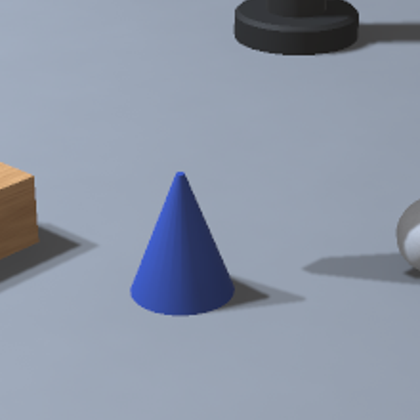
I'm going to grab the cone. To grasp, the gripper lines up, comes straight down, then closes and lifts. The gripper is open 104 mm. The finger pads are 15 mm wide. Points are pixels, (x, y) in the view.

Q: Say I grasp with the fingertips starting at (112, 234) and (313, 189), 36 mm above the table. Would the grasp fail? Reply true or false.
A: false
